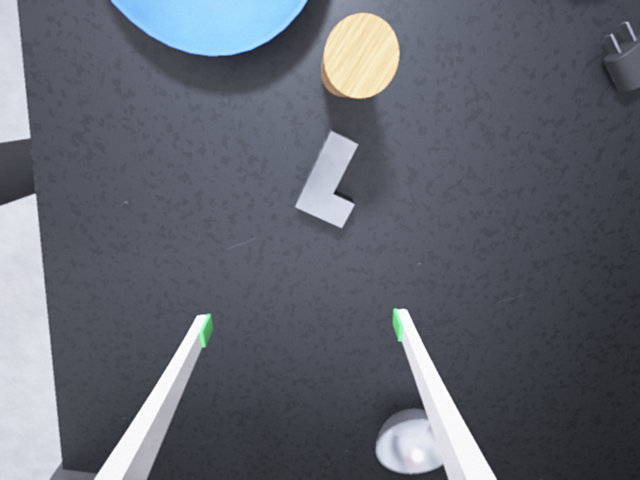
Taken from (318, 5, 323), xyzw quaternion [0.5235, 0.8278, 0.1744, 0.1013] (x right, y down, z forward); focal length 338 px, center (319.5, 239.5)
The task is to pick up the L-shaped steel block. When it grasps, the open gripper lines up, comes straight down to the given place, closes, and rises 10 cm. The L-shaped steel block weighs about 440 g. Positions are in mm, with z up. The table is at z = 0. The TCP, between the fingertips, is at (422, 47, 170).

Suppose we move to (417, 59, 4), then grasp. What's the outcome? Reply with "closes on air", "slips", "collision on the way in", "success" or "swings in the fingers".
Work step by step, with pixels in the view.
Open fingertips: (272, 219) and (371, 216)
Their height above the table: 4 mm
Way in: clear.
The fingers overlap it by 18 mm from their tips.
They meet a corner or a slope.
That's too steep for friction to hold.
Answer: slips

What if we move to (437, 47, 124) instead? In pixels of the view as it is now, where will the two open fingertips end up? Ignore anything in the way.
(224, 295) and (367, 291)

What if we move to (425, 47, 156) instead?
(217, 310) and (385, 305)

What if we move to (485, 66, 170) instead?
(210, 407) and (369, 402)

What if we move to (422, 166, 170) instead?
(399, 388) and (560, 383)
